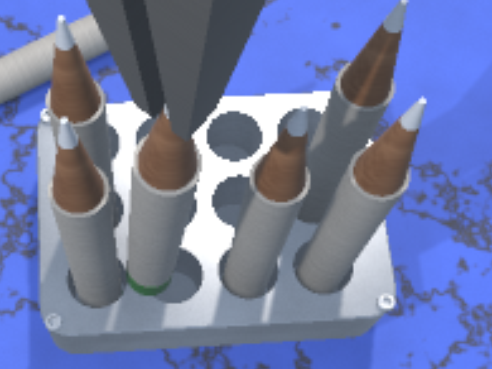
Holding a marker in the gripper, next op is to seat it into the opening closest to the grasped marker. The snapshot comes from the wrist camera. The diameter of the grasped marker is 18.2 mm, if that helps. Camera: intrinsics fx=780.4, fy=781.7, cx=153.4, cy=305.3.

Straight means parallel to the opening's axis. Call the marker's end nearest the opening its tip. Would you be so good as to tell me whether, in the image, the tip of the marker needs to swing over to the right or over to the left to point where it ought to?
It needs to swing 3° over to the right.
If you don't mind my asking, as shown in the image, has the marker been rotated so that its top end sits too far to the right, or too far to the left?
Its top end sits 3° too far to the right.
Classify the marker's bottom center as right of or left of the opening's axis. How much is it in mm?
9.4 mm left
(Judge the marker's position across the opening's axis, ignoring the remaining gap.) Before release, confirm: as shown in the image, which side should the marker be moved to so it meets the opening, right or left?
Right
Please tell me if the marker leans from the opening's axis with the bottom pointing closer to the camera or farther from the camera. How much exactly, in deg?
4° farther
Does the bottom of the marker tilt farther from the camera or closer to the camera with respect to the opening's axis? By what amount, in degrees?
4° farther
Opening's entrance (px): [172, 274]
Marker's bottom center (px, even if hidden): [149, 274]
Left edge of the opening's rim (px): [142, 274]
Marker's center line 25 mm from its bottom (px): [152, 256]
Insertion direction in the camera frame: [0.00, 0.30, 0.96]
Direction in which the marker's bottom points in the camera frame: [-0.05, 0.22, 0.97]
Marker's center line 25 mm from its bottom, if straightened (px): [148, 251]
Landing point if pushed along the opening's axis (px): [149, 274]
